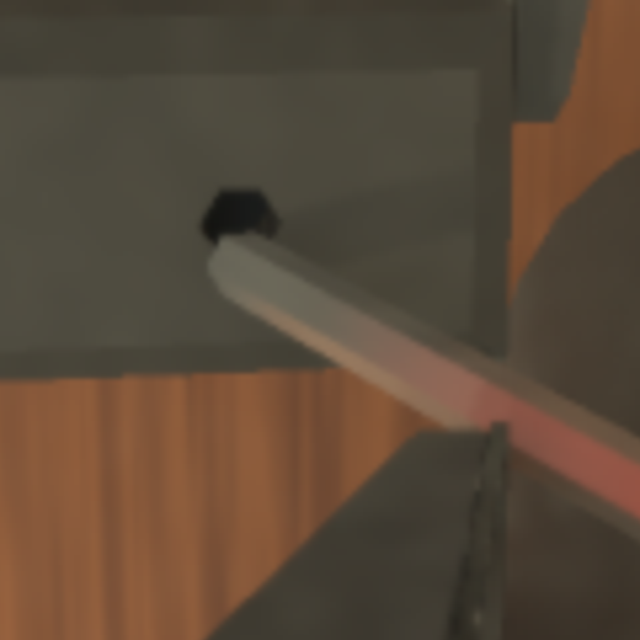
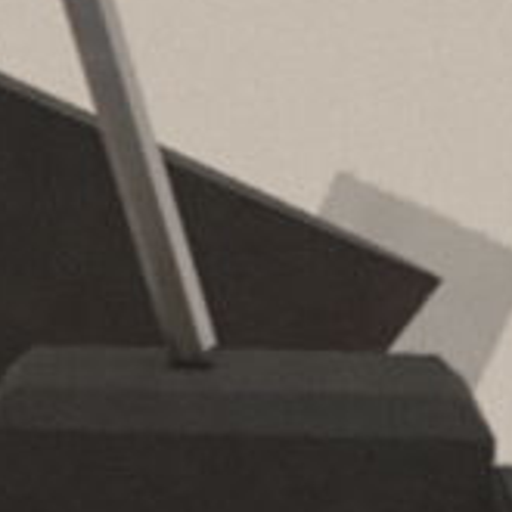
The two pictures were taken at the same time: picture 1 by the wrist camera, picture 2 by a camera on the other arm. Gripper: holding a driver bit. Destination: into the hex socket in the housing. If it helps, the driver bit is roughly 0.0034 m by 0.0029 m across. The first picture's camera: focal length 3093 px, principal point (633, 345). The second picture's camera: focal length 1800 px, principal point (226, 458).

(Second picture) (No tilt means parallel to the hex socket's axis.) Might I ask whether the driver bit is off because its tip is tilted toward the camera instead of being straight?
No
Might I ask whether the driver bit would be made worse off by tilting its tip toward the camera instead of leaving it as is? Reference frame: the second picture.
No
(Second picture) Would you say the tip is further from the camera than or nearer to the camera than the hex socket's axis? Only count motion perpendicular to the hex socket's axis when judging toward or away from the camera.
Further
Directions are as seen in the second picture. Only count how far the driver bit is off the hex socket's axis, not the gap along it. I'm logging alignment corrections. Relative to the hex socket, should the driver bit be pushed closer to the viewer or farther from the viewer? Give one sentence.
It should be pushed closer to the viewer.
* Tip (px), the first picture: (237, 262)
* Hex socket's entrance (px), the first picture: (240, 224)
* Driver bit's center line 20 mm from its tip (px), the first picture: (427, 369)
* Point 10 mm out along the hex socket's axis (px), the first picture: (265, 285)
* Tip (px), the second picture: (193, 352)
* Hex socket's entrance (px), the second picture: (189, 365)
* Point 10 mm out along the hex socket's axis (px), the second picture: (191, 219)
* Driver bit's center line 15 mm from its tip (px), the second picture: (130, 142)
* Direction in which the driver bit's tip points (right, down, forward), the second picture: [0.28, 0.92, 0.28]
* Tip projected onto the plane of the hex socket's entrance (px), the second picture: (193, 360)
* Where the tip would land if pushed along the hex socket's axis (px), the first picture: (236, 259)
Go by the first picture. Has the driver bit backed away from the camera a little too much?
Yes
